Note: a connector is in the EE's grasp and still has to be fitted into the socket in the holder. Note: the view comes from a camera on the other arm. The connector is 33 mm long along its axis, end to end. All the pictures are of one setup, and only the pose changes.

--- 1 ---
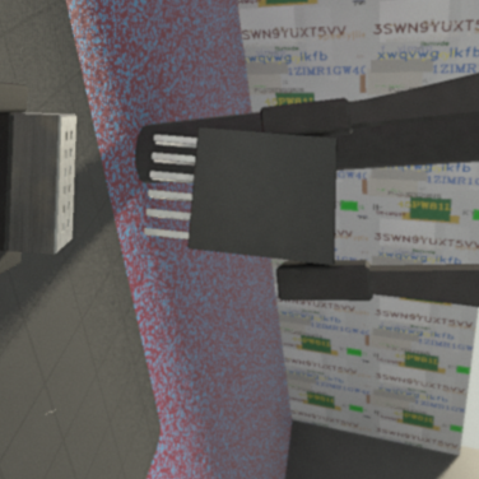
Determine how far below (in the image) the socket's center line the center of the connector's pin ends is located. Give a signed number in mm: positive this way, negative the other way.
-0.1

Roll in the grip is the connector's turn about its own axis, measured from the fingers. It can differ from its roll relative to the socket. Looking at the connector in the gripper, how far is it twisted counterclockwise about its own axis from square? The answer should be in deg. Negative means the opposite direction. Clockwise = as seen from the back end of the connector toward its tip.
-5

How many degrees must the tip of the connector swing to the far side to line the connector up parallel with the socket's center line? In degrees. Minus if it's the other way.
0

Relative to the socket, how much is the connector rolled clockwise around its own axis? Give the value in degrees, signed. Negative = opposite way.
+14

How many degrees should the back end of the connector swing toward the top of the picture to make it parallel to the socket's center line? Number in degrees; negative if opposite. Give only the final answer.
+2
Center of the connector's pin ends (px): [150, 184]

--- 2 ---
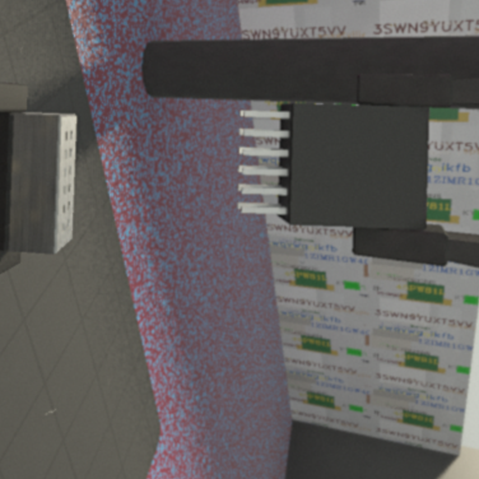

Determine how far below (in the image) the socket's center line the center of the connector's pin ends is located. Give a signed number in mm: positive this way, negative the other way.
-5.5

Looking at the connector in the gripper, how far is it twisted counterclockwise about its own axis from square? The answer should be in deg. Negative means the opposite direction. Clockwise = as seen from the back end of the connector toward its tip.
0

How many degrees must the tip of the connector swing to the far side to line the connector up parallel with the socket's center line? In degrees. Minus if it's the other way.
+9

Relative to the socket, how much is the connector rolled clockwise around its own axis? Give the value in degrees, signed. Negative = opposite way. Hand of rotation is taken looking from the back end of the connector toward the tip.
0

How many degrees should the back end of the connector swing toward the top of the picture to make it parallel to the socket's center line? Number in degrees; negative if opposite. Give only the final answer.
-1
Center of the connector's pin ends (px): [240, 160]

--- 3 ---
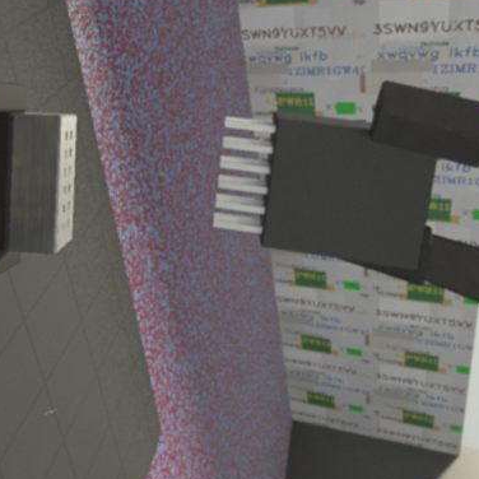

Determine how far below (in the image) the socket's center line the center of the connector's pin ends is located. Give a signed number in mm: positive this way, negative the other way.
-3.2

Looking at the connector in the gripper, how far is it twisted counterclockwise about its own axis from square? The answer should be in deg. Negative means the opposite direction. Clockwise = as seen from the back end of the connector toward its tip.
-28

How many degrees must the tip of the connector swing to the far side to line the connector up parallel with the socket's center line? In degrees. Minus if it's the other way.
+1

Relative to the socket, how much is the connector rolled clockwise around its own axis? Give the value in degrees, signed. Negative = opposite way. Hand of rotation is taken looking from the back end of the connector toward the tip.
-8

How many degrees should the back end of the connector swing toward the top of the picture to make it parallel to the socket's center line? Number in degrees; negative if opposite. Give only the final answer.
+5
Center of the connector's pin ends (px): [219, 170]

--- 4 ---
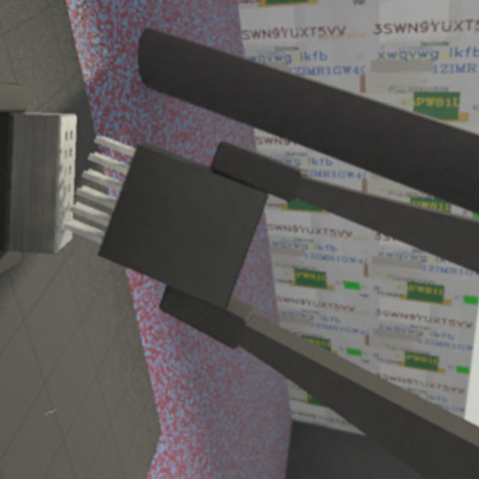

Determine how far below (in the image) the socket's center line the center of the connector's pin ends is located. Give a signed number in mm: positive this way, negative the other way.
-0.1

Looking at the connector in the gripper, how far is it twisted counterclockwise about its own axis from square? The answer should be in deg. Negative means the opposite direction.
0

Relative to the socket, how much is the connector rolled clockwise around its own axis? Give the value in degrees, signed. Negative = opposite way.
0

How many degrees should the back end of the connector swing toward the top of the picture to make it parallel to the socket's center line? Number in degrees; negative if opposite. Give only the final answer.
+18
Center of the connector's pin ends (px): [82, 181]

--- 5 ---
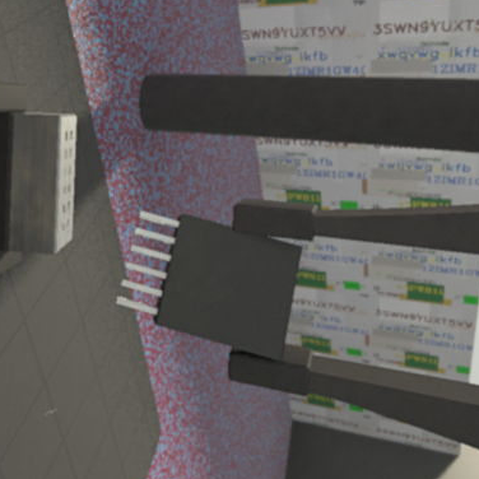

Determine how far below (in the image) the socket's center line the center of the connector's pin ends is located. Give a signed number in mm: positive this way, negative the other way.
+14.0

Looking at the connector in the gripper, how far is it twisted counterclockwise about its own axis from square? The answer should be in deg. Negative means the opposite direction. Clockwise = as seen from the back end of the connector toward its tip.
-16

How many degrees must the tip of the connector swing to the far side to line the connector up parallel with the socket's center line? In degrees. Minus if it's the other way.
+9

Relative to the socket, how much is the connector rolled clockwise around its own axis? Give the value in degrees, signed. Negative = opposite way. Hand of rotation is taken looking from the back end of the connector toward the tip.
+17

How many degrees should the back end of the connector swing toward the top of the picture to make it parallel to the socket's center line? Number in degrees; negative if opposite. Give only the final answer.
+12
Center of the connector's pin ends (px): [128, 256]

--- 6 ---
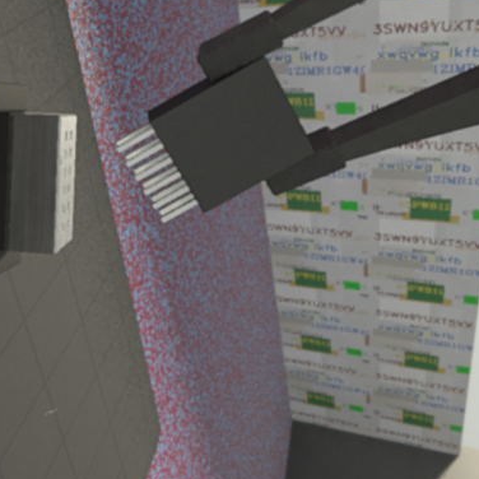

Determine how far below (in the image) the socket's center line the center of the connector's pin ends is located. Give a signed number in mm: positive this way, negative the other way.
-0.5

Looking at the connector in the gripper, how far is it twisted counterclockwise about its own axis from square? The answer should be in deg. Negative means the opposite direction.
0

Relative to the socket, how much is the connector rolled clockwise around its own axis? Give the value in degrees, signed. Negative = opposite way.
-18

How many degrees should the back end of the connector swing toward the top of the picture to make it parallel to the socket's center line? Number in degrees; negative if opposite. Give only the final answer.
-32
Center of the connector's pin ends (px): [139, 181]

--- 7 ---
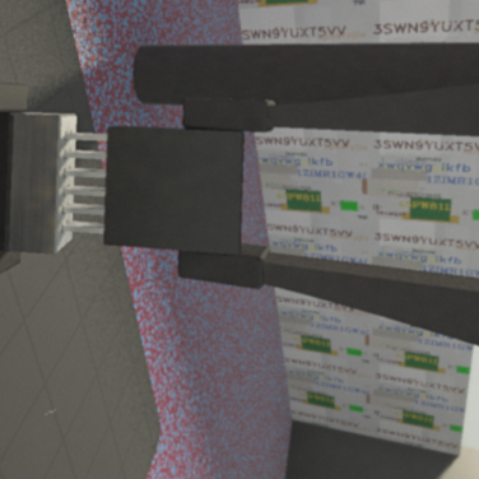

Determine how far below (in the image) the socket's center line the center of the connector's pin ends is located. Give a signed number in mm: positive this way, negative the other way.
0.0

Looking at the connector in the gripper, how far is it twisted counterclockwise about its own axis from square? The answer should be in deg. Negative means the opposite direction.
0

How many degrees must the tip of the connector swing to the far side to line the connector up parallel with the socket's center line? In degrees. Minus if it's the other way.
0

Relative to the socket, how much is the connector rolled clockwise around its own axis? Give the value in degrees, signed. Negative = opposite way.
0

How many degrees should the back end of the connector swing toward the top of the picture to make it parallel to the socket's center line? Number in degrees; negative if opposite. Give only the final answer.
0
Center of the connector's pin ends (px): [67, 180]
